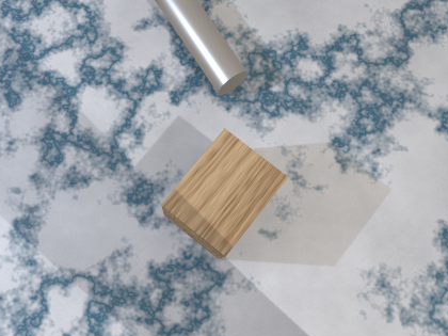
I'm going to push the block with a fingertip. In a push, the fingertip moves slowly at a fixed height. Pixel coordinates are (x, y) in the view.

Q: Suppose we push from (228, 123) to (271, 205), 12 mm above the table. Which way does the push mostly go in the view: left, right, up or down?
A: down

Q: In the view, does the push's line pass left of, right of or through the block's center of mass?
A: Right of it

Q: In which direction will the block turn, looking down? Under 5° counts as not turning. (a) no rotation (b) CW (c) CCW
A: b
